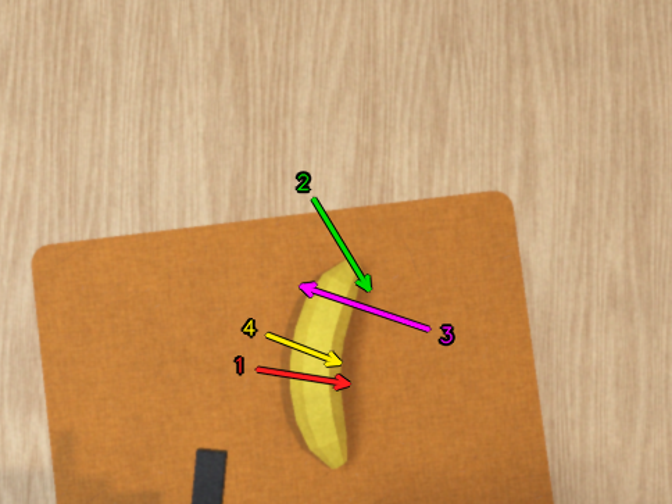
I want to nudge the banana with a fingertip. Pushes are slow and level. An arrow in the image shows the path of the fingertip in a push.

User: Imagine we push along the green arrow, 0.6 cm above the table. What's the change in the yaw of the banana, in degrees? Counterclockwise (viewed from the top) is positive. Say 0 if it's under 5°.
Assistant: -17
